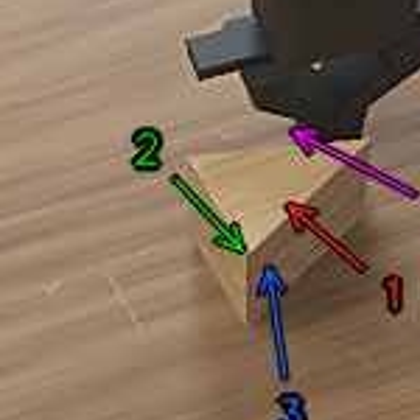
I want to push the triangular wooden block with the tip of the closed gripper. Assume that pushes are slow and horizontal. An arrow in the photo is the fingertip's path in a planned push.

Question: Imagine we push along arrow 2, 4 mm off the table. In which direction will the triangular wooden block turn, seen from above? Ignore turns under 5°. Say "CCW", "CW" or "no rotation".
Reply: CCW
